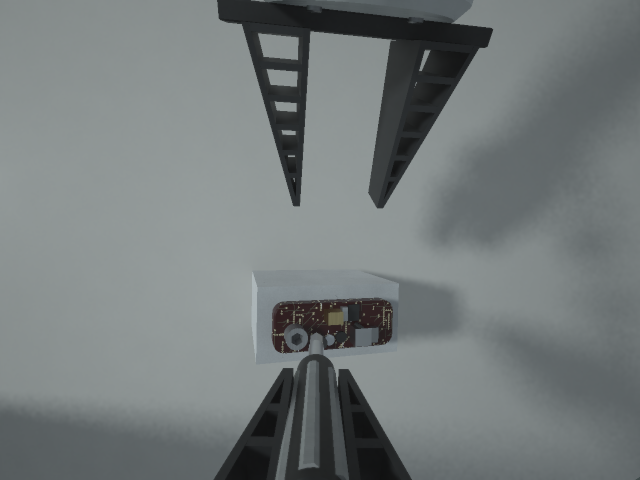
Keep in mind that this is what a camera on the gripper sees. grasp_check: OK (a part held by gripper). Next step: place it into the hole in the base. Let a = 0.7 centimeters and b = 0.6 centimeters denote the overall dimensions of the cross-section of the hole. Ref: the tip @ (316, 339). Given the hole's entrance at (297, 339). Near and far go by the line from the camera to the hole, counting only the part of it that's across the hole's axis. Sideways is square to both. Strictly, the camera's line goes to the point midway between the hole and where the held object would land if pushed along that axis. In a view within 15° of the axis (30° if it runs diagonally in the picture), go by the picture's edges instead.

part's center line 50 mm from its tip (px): (315, 399)
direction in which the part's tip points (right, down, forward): [0.00, -0.01, 1.00]
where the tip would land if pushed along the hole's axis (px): (306, 324)

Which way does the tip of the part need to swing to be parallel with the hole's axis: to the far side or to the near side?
near side

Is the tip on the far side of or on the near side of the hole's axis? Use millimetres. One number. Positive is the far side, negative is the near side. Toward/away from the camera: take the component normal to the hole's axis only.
-4.1

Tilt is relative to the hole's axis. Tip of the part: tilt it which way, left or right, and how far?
12° to the left

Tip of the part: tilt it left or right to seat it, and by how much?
Left by 12°
